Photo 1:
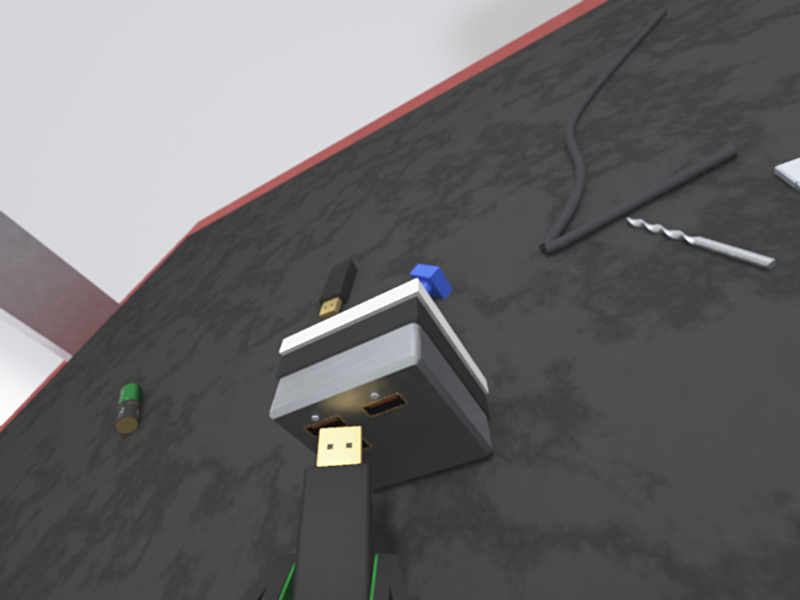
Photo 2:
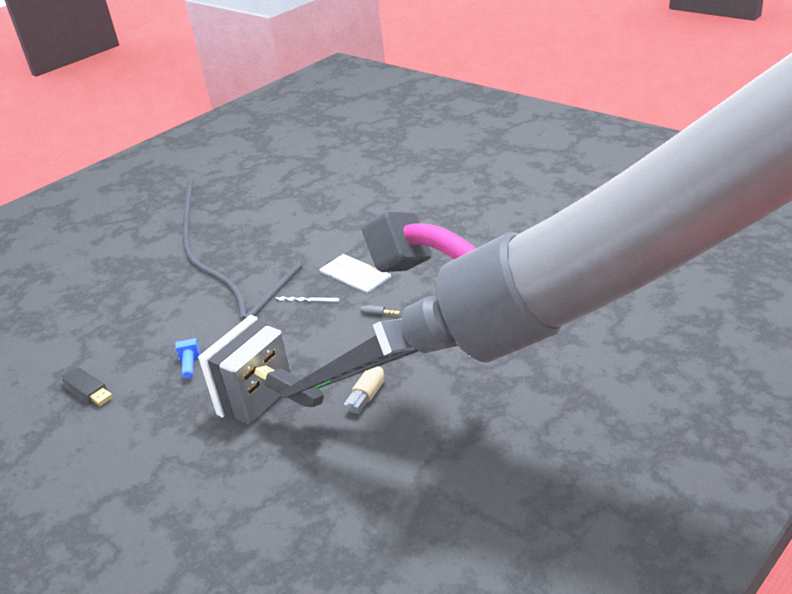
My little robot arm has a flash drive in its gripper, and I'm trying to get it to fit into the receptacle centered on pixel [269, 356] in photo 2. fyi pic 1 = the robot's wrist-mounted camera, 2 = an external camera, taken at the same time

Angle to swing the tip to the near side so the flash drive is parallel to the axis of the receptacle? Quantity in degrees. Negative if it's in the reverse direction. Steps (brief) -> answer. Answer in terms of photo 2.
If it were straight, the flash drive would be seen about 52° from end-on
It's seen about 59° from end-on
Its rear end leans 59 - 52 = 7° to the far side, so its tip points to the near side
So: -7

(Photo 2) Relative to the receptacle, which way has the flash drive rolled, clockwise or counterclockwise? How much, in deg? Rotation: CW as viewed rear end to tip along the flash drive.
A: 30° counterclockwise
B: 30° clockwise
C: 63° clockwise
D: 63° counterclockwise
B

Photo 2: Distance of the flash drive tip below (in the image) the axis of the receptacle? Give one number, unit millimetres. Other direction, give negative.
11.2

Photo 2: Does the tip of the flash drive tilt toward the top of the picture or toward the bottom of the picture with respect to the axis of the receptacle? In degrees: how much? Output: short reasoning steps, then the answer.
Tip at (260, 369)
50 mm back along its center line: (314, 399)
If it were straight, that would be at (312, 391)
The difference has a component of 6.8 px toward the bottom of the picture
At about 1.45 px/mm, that's 6.8 / 1.45 = 4.7 mm
Its rear end leans asin(4.7 / 50) = 5° that way, so its tip points toward the top of the picture
So: 5° up

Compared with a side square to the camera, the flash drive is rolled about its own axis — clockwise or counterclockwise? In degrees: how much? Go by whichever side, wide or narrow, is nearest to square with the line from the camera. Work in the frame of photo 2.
26° counterclockwise

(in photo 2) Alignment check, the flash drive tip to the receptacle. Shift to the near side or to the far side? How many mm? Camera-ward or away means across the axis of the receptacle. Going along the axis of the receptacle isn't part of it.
9.3 mm to the far side

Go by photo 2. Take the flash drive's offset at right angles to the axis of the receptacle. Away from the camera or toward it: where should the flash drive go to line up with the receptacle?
Away from it

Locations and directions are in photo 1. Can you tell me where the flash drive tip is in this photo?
(341, 430)

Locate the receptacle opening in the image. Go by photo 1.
(384, 405)

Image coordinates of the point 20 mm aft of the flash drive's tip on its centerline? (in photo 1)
(338, 502)

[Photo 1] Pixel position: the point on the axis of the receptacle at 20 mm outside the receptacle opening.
(380, 470)

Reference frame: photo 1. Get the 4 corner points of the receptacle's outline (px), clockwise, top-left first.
(362, 407), (398, 394), (406, 403), (370, 416)

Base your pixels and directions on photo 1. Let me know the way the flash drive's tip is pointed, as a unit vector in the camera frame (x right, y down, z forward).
[-0.07, -0.70, 0.71]

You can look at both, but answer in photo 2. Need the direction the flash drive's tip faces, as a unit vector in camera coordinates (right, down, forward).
[-0.82, -0.38, 0.43]

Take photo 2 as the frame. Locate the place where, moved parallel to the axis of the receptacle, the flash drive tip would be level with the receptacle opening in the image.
(256, 368)

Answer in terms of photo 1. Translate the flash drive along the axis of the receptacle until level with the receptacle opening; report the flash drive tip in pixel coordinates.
(342, 420)
